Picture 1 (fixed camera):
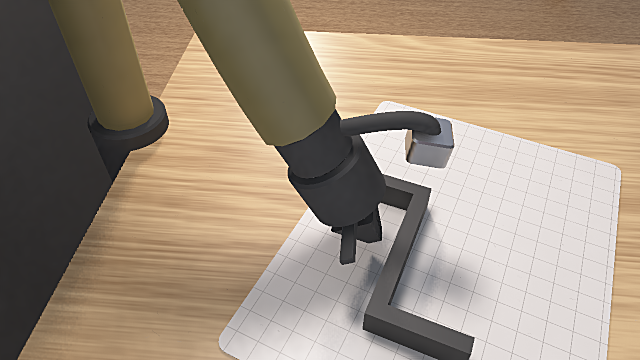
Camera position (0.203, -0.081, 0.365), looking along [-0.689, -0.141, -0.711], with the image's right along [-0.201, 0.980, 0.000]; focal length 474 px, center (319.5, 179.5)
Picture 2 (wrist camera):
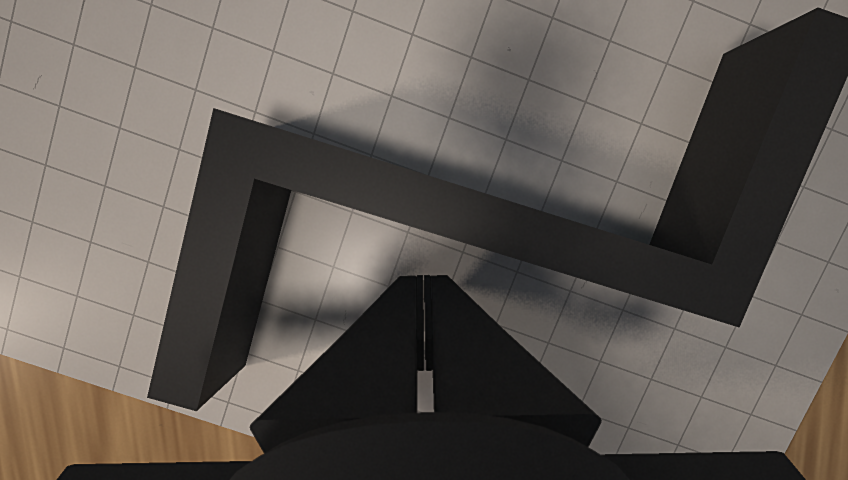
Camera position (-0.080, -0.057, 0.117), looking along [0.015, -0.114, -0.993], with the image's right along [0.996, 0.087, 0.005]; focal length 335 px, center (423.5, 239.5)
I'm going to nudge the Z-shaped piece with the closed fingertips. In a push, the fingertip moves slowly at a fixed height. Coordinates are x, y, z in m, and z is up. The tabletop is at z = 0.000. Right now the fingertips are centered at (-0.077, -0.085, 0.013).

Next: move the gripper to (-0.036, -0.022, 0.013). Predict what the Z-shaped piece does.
It slides along with almost no turn.
